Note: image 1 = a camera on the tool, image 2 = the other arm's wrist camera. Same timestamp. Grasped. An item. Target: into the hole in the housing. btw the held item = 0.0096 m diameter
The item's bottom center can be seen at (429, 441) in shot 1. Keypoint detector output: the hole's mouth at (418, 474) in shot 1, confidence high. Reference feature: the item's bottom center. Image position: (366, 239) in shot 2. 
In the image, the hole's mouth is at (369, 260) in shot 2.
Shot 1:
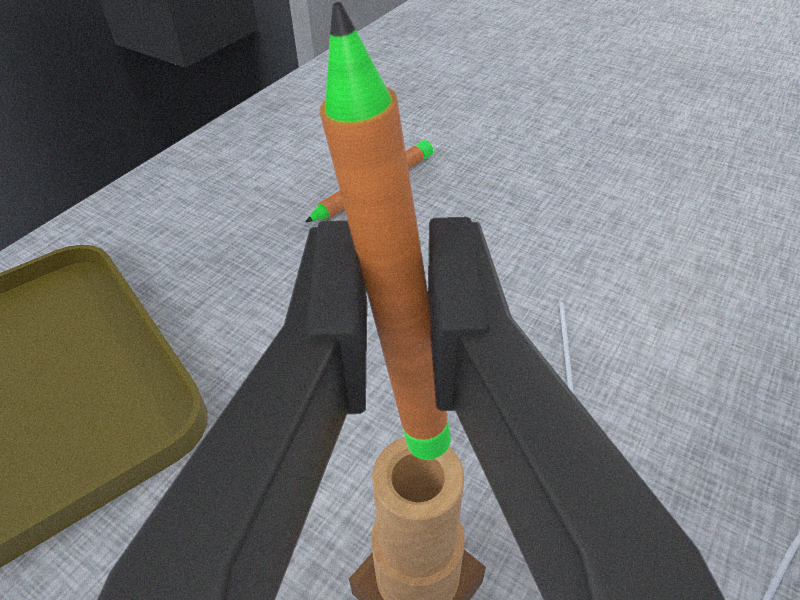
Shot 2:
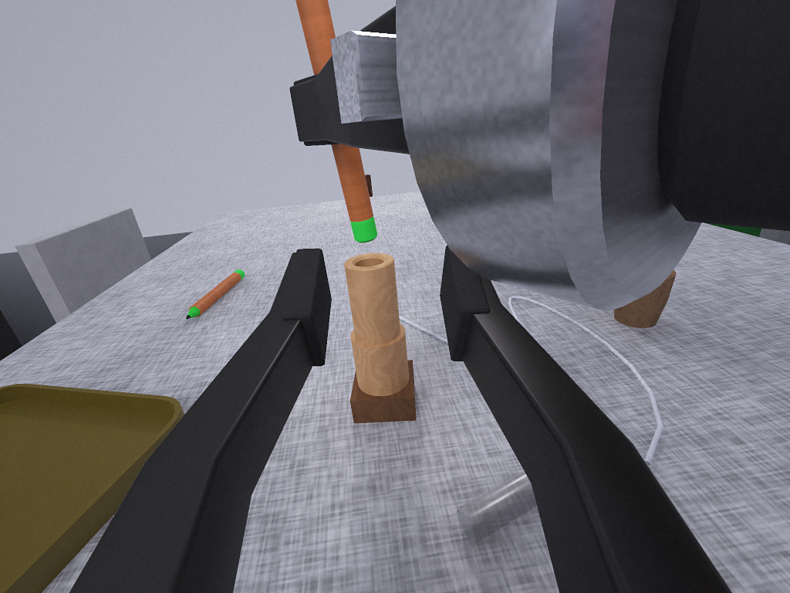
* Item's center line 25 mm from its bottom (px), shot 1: (414, 372)
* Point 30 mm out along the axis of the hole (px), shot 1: (418, 396)
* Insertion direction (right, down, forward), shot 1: [0.01, 0.69, 0.72]
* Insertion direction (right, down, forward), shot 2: [0.09, 0.90, 0.42]
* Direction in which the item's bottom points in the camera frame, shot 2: [0.18, 0.85, 0.49]

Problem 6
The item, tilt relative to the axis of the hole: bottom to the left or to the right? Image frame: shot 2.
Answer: Right

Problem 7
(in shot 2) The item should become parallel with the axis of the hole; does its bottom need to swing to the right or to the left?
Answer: Left

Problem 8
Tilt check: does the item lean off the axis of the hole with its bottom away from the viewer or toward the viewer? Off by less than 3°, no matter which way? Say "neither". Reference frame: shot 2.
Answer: Away

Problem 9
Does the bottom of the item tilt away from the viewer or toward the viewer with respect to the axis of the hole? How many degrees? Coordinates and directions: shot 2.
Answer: Away, 4°
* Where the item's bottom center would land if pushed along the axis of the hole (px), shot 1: (428, 460)
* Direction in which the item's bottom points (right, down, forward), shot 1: [0.14, 0.68, 0.72]
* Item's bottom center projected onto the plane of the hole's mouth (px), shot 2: (368, 257)

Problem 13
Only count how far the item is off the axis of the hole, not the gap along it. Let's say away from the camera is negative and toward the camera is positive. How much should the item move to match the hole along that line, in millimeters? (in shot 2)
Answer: +4 mm

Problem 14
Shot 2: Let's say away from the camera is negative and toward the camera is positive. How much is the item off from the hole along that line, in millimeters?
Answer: -4 mm
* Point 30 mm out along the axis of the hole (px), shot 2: (359, 184)
